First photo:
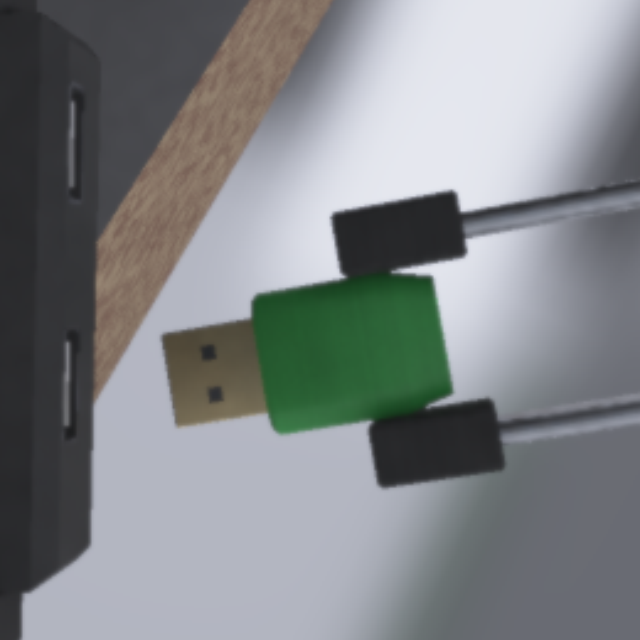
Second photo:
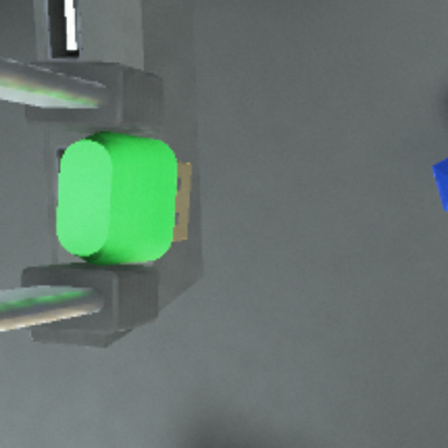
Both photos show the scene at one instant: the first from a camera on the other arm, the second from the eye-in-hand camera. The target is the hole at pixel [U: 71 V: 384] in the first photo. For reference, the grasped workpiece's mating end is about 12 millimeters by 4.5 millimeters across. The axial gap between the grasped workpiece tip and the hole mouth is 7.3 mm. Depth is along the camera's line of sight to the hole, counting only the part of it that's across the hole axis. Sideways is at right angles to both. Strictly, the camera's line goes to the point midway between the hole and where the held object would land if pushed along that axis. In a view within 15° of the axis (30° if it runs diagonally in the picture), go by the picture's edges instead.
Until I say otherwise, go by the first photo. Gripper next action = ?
Swing the grasped workpiece's rear end 11.4 degrees toward the bottom of the picture, pivoting on its tip. Twist it 2.4 degrees anticlockwise, as seen from its rear end. Shift the grasped workpiece 0.9 mm toward the bottom of the picture and 20.6 mm nearer to the camera. Then slide it straight in.
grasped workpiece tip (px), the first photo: (171, 380)
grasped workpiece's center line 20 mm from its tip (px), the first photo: (327, 354)
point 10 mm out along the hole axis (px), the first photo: (157, 387)
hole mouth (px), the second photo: (73, 185)
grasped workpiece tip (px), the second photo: (176, 200)
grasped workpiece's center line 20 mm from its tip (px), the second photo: (127, 199)
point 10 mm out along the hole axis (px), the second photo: (46, 196)
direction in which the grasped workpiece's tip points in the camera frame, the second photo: [0.22, -0.03, 0.97]
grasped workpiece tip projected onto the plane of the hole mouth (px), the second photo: (191, 192)
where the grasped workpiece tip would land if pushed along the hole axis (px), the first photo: (115, 378)

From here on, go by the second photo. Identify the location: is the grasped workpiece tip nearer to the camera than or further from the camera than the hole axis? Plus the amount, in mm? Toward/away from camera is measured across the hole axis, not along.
18.4 mm nearer

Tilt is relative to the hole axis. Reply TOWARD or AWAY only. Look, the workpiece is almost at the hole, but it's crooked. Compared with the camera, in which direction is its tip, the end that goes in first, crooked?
AWAY
